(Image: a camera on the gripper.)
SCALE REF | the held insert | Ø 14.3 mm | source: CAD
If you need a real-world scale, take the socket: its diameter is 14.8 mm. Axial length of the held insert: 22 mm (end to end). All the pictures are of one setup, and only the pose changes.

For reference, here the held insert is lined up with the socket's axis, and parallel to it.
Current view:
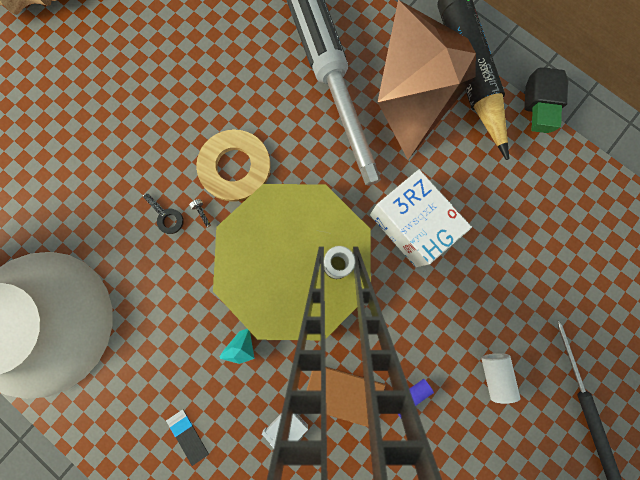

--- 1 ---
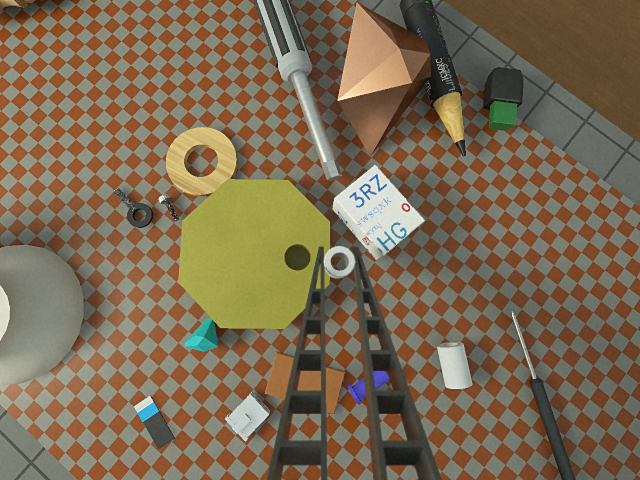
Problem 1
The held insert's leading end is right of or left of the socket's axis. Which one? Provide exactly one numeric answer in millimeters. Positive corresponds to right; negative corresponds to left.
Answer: 22

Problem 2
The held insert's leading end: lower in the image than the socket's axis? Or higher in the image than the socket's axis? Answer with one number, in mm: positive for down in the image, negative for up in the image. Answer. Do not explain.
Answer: 5

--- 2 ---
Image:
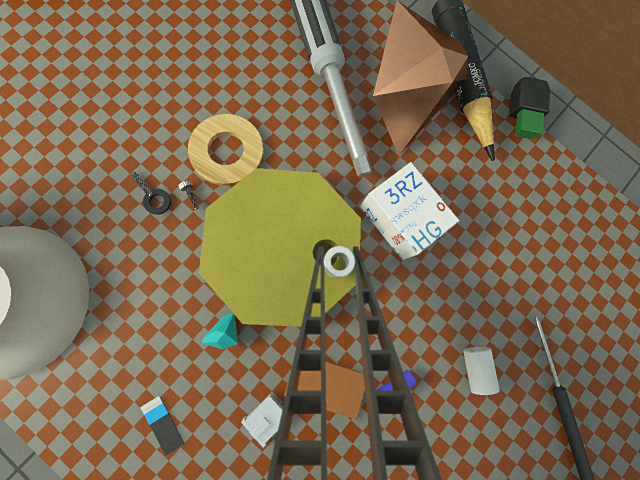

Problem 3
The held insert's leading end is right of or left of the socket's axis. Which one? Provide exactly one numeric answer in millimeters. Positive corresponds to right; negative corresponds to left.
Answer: 5

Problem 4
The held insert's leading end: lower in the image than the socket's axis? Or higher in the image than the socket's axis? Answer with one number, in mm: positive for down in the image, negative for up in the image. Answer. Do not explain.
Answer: 7

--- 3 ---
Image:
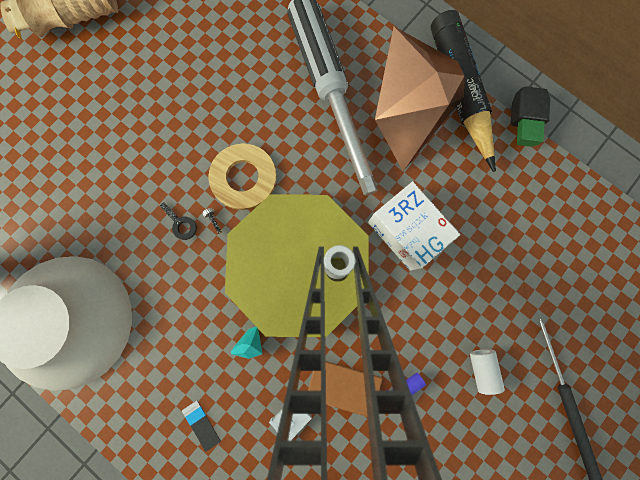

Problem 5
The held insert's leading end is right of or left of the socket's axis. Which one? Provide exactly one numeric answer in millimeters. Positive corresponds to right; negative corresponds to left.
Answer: -1

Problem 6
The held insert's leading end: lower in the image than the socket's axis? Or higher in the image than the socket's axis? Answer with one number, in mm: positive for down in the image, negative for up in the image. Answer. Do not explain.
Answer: -1

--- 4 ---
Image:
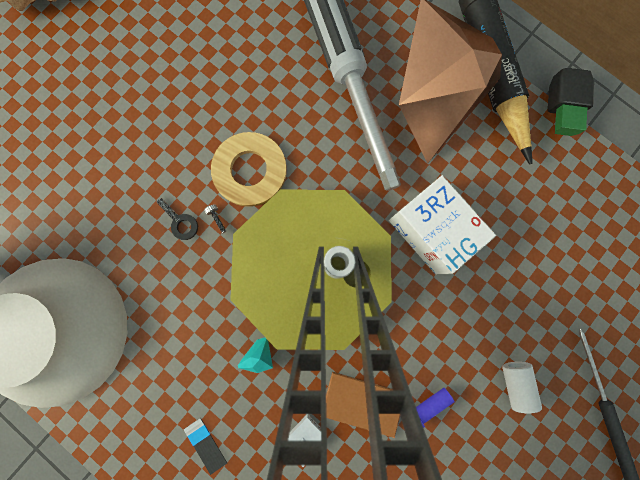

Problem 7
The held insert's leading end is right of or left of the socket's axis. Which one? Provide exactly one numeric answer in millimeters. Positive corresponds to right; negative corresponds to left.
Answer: -10

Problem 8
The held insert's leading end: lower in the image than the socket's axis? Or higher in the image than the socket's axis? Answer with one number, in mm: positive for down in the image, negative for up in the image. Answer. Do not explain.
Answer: -5

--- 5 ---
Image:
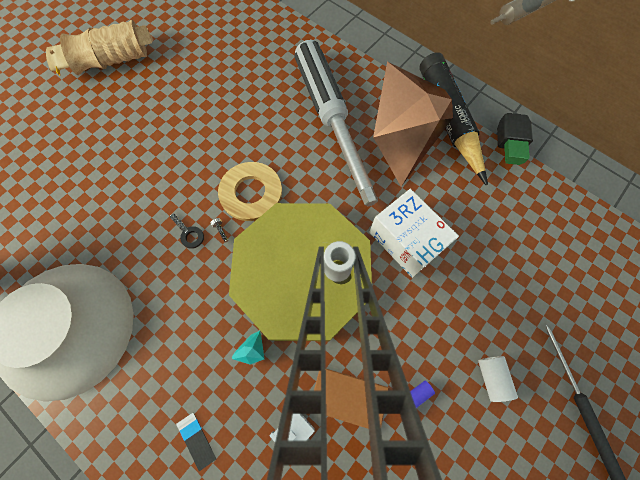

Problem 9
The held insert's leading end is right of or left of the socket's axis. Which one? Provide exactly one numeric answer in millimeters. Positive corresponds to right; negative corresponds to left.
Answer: -3

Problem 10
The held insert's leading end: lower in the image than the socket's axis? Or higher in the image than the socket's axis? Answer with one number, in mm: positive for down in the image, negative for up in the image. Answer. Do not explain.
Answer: 5

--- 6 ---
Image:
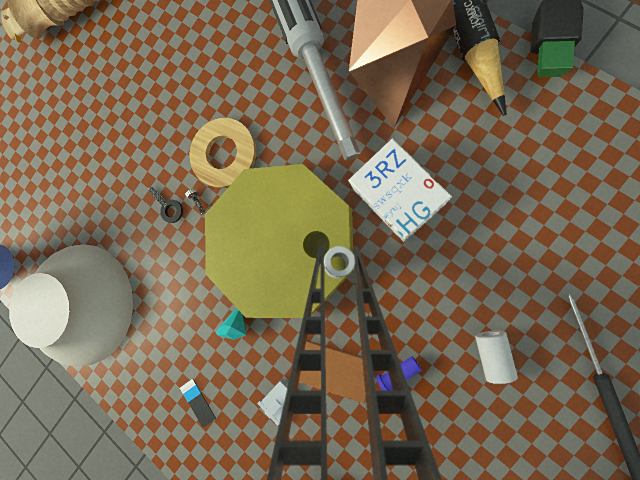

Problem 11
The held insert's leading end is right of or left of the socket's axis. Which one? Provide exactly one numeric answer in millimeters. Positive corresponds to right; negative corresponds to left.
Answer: 12

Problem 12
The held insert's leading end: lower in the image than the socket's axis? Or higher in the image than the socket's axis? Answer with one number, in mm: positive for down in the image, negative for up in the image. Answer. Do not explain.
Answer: 11

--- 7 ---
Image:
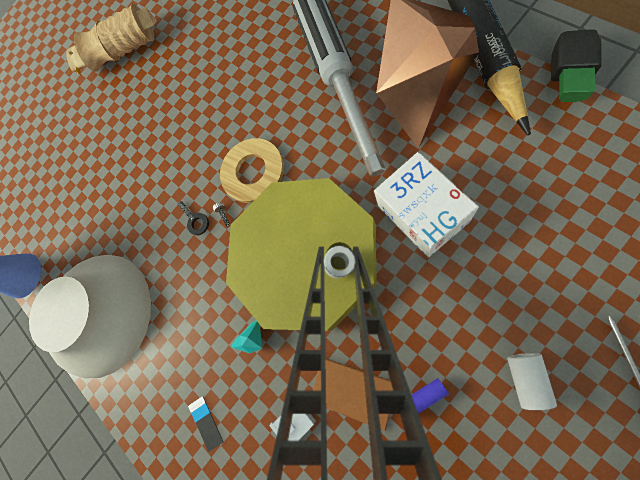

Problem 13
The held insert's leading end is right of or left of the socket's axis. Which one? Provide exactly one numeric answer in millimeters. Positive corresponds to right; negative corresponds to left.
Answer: 0

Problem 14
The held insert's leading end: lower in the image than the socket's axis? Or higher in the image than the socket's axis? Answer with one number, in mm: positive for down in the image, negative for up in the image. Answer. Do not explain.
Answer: 5
